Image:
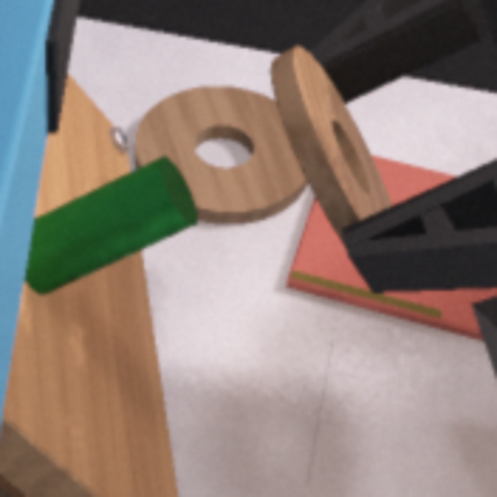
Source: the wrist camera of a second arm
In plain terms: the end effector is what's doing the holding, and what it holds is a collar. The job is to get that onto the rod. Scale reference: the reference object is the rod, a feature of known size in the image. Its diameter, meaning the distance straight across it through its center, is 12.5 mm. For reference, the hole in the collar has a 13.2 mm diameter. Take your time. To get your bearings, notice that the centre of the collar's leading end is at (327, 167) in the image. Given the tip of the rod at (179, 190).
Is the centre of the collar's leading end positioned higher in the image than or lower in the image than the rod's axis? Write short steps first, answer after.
Leading end at (327, 167), rod at (179, 190)
Gap along the axis ≈ 22.6 mm
Pushed straight on, it lands at (205, 224)
Its miss has a component of 41.8 px down in the image
Scale that way ≈ 6.12 px/mm
Offset = 41.8 / 6.12 = 6.8 mm
Final answer: lower

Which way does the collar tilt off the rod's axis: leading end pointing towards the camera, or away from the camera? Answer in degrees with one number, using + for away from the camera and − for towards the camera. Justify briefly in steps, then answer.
If it were straight, the collar would be seen about 79° from end-on
It's seen about 79° from end-on
Its tail end leans 79 - 79 = 0°
Final answer: 0

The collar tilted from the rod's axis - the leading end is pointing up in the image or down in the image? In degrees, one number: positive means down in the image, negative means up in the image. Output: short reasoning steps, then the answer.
Leading end at (327, 167)
10 mm back along its center line: (383, 141)
If it were straight, that would be at (383, 141)
The difference has a component of 0.0 px up in the image
At about 6.3 px/mm, that's 0.0 / 6.3 = 0.0 mm
Its tail end leans asin(0.0 / 10) = 0° that way
Final answer: 0

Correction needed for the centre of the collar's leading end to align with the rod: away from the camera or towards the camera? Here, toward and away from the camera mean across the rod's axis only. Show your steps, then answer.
Leading end at (327, 167), rod at (179, 190)
Gap along the axis ≈ 22.6 mm
Pushed straight on, it lands at (205, 224)
Its miss has a component of 9.0 px away from the camera
Scale that way ≈ 1.65 px/mm
Offset = 9.0 / 1.65 = 5.5 mm
Final answer: towards
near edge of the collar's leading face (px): (306, 179)
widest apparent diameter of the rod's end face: 76 px
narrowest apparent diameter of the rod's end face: 21 px
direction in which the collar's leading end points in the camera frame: [-0.85, 0.44, 0.28]
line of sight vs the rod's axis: 74°
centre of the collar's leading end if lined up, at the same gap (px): (303, 131)
